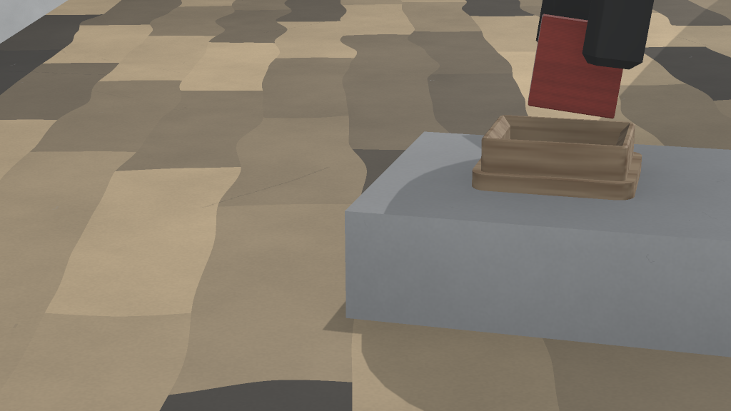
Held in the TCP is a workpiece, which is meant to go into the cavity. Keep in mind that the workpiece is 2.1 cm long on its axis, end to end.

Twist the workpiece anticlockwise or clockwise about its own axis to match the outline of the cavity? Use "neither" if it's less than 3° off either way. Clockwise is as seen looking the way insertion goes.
clockwise

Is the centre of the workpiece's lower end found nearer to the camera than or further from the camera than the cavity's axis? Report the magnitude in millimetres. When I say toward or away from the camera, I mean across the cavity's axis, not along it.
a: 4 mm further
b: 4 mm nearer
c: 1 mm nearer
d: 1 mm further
a

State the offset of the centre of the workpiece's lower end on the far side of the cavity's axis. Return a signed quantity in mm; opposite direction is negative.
4

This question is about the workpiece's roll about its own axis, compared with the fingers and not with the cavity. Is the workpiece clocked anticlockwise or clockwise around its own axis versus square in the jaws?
clockwise

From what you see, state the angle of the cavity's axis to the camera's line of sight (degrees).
77

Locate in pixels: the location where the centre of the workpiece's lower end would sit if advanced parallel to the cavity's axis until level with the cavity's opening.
(569, 126)

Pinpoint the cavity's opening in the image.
(560, 130)

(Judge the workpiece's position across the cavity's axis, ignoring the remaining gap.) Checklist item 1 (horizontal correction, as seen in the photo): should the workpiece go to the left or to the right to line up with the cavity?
Left

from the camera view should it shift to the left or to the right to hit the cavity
to the left

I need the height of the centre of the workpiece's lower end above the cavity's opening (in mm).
4

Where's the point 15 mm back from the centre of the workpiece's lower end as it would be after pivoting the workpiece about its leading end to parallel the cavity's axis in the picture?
(572, 45)

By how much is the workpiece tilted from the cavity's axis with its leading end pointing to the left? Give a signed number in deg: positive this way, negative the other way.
7

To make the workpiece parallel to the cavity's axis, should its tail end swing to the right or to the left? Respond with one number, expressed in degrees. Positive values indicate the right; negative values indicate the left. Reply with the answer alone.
-7

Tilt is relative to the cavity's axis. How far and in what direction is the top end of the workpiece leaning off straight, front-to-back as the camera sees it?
6° away from the camera

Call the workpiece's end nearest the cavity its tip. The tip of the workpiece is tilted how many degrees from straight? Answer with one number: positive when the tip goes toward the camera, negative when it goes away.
+6°

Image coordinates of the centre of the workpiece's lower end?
(569, 109)

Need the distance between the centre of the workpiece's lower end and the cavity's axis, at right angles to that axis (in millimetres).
4

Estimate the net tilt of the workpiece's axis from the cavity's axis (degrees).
10
